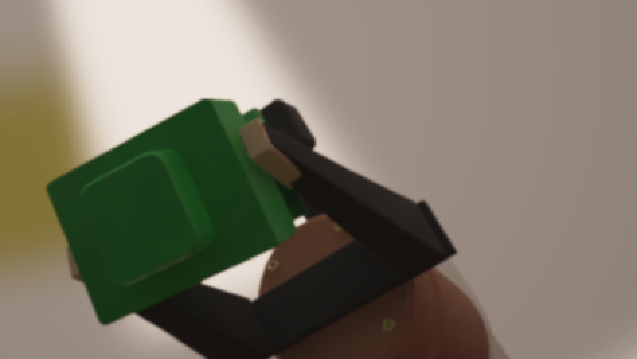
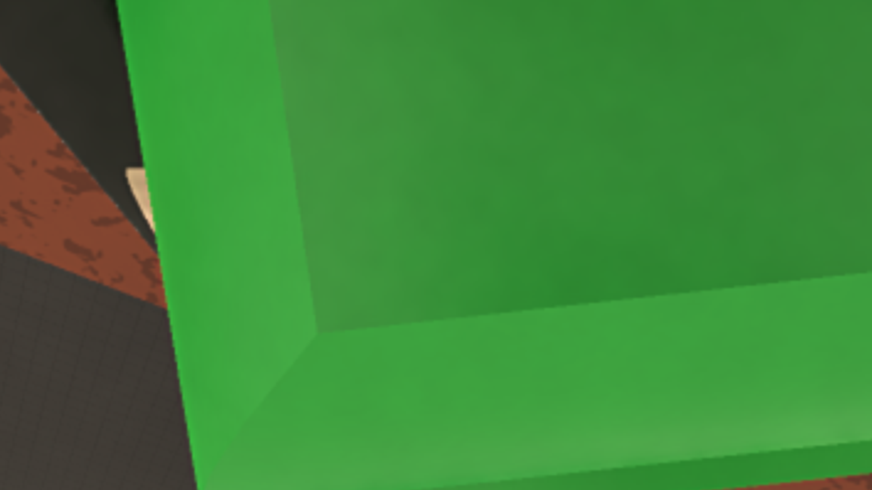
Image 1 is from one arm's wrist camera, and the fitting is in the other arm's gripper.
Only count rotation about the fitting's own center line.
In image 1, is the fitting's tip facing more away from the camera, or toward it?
toward
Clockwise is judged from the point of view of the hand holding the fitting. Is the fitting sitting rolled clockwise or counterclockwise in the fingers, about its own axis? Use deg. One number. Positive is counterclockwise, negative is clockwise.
+6.2
